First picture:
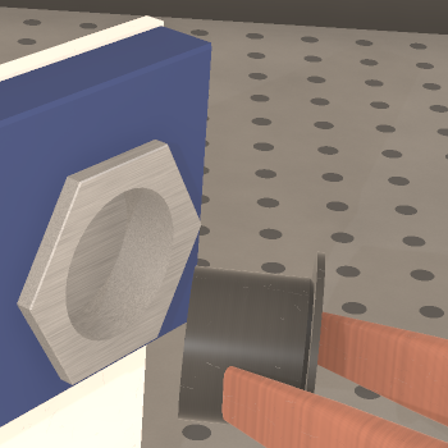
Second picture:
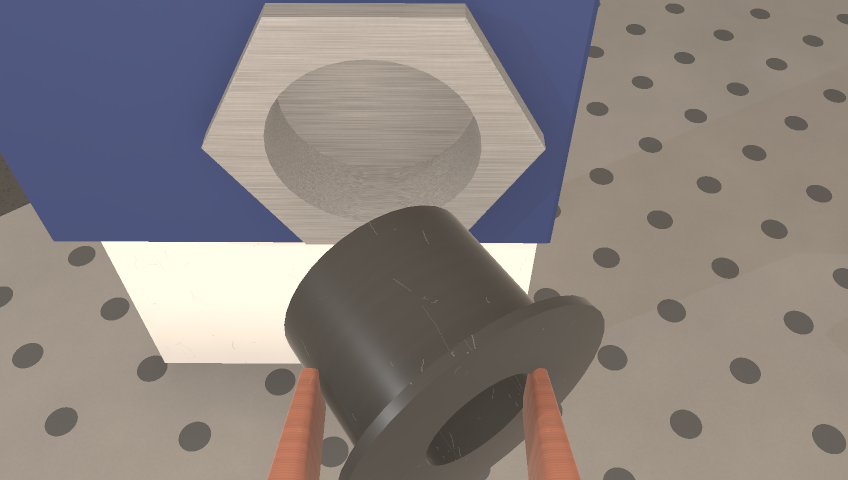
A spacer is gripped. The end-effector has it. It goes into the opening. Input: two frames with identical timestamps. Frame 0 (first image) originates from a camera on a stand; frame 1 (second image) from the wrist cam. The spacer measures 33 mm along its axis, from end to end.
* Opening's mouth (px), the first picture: [121, 264]
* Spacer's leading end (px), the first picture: [187, 342]
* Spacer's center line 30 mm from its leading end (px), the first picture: [302, 354]
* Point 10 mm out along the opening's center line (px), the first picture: [150, 277]
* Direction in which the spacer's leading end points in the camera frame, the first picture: [-0.99, -0.11, -0.03]
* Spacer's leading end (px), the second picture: [378, 286]
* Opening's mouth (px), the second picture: [373, 150]
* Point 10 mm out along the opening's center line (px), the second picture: [370, 186]
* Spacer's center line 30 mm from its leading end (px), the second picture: [471, 406]
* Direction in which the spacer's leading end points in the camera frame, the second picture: [-0.56, -0.65, 0.52]
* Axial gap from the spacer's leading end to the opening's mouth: 22.2 mm
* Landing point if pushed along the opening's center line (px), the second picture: [383, 202]
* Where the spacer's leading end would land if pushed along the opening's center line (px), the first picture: [122, 312]
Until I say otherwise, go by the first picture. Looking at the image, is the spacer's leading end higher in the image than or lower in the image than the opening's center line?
Lower
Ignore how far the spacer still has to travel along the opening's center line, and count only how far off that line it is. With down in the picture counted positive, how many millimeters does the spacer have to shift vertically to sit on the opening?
-11.4 mm
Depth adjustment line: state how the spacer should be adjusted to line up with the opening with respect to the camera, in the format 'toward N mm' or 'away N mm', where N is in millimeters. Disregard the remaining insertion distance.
toward 9.8 mm
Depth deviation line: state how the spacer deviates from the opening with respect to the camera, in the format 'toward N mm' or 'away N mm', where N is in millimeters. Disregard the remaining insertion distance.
away 9.8 mm
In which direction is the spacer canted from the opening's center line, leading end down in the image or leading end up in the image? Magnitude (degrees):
Down, 18 degrees
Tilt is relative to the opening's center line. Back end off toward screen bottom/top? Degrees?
Toward screen top, 18°
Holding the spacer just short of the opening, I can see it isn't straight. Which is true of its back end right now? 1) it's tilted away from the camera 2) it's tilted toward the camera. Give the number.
1
